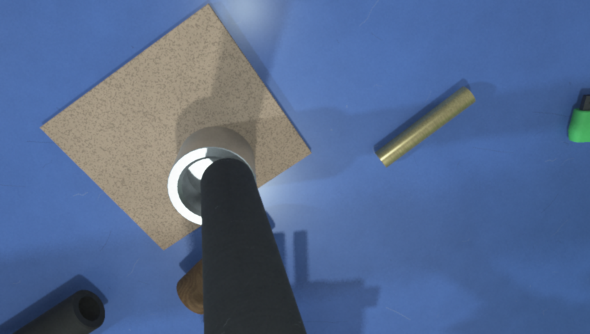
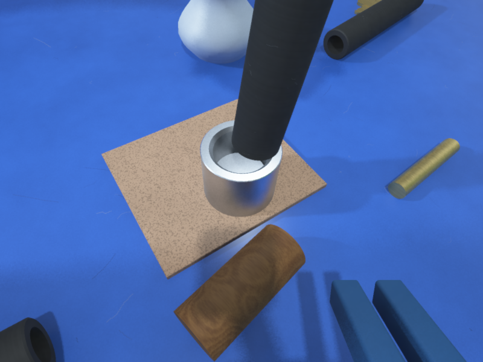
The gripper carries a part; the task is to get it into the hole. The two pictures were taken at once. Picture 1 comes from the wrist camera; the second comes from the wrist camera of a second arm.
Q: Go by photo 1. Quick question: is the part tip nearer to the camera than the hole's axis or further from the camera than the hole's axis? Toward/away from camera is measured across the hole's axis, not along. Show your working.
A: Photo 1: tip at (227, 182), hole at (212, 188)
Photo 2: tip at (255, 141), hole at (241, 148)
Let g be the gap along the axis, d the offset away from photo 1's camera, and s the offset to the right in photo 1
s ≈ 6.8 mm
In photo 1 it looks -3.8 mm out along the axis: 0.43 g + 0.9 d - 0.04 s = -3.8
In photo 2 it looks 3.8 mm out along the axis: 0.67 g - 0.73 d - 0.1 s = 3.8
Solving: g = 1.6 mm, d = -4.7 mm
Answer: Nearer
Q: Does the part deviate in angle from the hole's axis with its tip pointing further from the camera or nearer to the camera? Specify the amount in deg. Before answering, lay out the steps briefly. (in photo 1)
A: Tip at (227, 182)
50 mm back along its center line: (237, 237)
If it were straight, that would be at (222, 239)
The difference has a component of 2.3 px nearer to the camera
At about 2.32 px/mm, that's 2.3 / 2.32 = 1.0 mm
Its back end leans asin(1.0 / 50) = 1° that way, so its tip points further from the camera
Answer: Further, 1°
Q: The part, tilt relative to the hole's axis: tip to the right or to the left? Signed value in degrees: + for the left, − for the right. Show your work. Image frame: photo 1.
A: Tip at (227, 182)
50 mm back along its center line: (237, 237)
If it were straight, that would be at (222, 239)
The difference has a component of 14.2 px to the right
At about 2.72 px/mm, that's 14.2 / 2.72 = 5.2 mm
Its back end leans asin(5.2 / 50) = 6° that way, so its tip points to the left
Answer: 6
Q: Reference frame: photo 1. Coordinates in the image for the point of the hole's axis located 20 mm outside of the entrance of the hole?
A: (209, 207)
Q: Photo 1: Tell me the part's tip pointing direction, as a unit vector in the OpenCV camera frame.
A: [-0.23, -0.37, 0.90]
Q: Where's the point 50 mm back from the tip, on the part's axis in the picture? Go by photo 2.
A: (278, 55)
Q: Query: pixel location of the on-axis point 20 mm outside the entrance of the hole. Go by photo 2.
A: (243, 119)
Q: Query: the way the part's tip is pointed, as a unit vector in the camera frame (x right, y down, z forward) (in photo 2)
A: [-0.14, 0.57, 0.81]
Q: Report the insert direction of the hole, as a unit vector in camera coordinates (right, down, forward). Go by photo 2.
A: [-0.03, 0.58, 0.82]
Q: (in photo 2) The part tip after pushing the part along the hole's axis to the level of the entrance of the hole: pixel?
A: (255, 143)
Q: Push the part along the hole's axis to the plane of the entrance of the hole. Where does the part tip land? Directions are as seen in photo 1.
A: (227, 181)
